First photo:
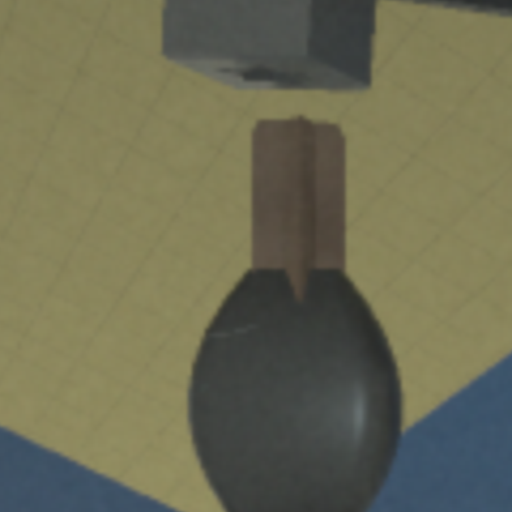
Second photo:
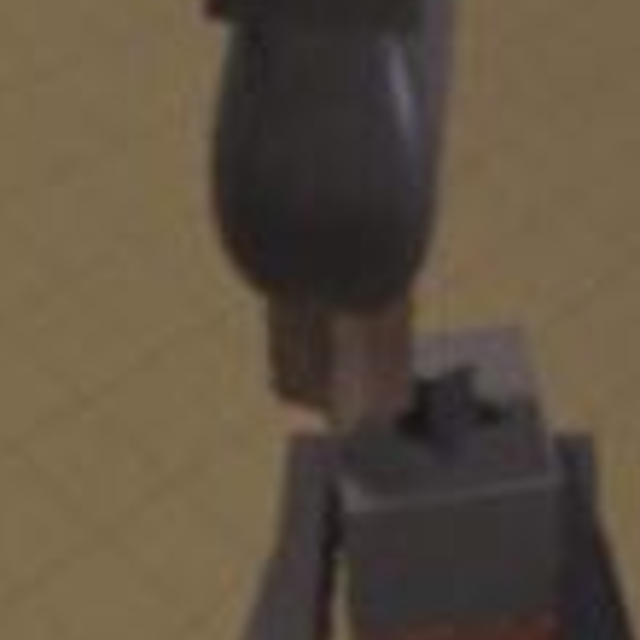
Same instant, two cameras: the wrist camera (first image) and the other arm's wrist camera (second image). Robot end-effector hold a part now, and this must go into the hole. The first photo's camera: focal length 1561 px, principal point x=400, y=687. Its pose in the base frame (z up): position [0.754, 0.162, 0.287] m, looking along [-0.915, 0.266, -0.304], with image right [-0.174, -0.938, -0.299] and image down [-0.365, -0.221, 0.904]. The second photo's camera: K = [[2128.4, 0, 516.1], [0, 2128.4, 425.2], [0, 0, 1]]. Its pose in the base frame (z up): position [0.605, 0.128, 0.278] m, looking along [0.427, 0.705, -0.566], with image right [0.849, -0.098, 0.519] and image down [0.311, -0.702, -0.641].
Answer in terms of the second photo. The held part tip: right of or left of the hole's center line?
left
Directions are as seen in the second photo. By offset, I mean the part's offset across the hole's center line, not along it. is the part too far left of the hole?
yes
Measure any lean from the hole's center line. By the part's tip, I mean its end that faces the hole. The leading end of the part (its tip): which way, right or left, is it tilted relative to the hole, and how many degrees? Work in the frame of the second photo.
Left, 2°
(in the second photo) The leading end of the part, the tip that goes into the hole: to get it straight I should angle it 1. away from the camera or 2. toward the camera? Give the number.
2
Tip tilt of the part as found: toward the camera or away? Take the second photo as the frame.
As found, the tip is tilted 5° away from the camera.
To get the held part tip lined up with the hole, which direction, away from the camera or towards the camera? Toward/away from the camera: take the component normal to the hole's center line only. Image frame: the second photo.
away
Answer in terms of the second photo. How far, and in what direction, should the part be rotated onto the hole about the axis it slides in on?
13 degrees counterclockwise
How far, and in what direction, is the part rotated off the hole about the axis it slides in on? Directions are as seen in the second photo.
13 degrees clockwise
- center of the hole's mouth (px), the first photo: x=268, y=76
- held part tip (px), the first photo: x=297, y=124
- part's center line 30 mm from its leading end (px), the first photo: x=296, y=470
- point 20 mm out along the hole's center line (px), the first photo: x=252, y=319
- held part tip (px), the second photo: x=344, y=392
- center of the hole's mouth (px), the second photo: x=438, y=409
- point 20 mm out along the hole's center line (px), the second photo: x=429, y=161
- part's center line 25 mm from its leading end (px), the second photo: x=336, y=90
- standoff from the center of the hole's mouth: 3.0 mm
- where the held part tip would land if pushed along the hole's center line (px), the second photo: x=347, y=425
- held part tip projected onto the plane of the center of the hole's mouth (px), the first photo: x=299, y=89
